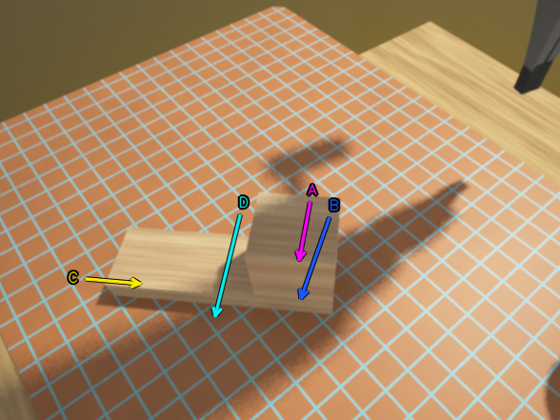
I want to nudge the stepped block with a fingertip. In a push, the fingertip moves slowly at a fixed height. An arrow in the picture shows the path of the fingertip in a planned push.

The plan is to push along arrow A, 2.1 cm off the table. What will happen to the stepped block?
It slides, and turns clockwise by about 20° (seen from above).

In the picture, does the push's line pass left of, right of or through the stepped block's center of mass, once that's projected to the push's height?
Right of it

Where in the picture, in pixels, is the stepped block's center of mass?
[261, 259]

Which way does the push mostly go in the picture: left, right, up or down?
down

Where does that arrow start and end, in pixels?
From [309, 202] to [299, 259]
